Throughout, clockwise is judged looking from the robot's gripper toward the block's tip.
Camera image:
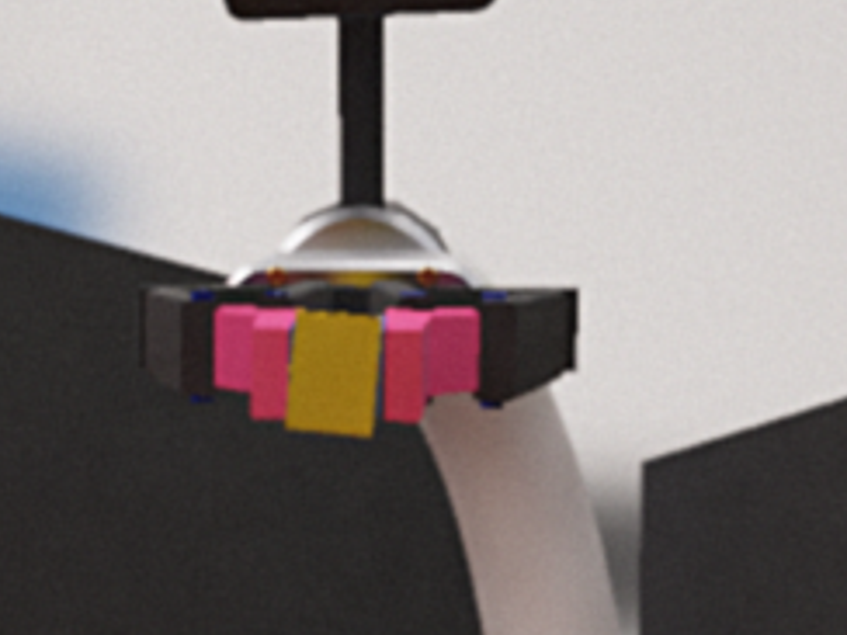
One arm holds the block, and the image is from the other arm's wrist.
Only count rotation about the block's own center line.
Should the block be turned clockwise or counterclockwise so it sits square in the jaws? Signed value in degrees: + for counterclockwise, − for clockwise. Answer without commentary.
-4
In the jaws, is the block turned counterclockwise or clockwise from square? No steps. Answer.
Counterclockwise
